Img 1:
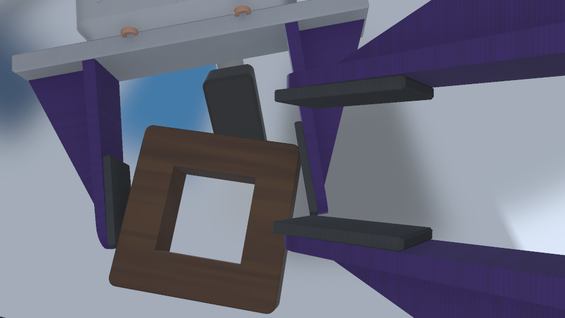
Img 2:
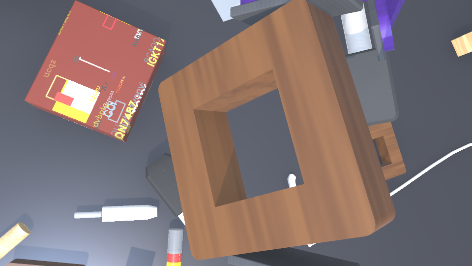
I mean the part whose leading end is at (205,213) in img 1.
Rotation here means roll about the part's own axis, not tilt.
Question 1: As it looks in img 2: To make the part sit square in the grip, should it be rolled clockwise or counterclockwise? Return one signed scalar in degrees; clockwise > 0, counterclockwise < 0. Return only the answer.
18
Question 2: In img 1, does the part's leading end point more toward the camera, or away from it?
toward
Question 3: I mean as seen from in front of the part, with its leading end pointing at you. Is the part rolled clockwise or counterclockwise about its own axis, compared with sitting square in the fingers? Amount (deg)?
clockwise, 18°
